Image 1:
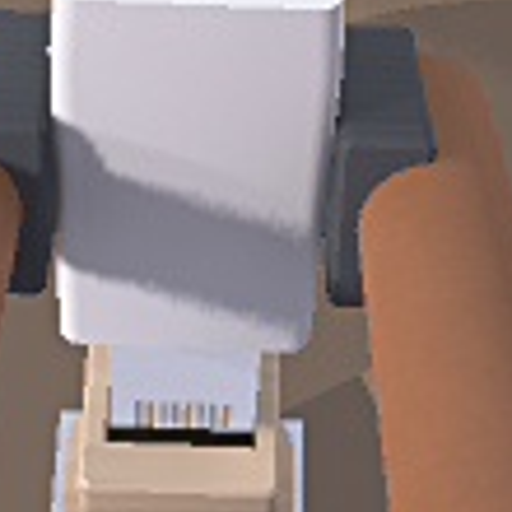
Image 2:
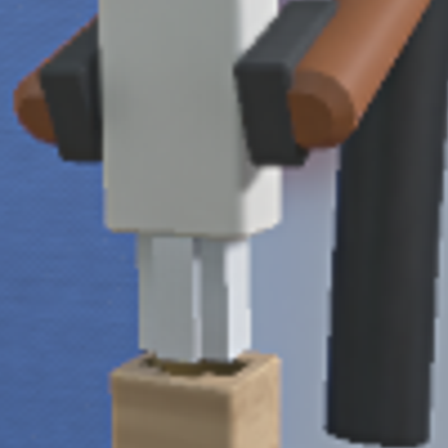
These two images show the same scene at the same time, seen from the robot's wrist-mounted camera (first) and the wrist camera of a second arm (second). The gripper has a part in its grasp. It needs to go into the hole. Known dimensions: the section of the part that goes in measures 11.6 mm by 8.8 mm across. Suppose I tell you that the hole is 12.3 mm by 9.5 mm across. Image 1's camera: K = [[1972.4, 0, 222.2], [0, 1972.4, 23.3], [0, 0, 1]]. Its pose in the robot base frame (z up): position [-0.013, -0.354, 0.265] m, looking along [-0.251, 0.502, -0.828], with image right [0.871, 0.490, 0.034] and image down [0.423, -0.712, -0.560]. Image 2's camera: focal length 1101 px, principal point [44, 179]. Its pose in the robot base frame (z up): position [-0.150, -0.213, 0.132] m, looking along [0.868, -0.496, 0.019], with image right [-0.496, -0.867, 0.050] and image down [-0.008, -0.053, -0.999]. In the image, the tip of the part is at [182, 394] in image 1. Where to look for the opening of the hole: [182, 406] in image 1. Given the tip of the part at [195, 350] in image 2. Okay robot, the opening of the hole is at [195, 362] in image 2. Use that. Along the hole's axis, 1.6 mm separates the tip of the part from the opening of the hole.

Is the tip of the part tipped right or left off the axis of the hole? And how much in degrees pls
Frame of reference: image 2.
0 degrees
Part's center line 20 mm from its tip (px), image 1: [188, 245]
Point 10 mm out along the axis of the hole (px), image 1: [184, 336]
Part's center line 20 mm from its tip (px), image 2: [191, 187]
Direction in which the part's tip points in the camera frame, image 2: [0.04, 0.99, 0.12]
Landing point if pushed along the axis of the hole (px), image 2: [195, 363]
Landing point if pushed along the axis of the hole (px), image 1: [182, 405]
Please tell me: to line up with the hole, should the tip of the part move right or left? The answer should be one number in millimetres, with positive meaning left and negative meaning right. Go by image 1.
0.0
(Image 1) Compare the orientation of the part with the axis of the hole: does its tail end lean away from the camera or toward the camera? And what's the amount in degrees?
0 degrees
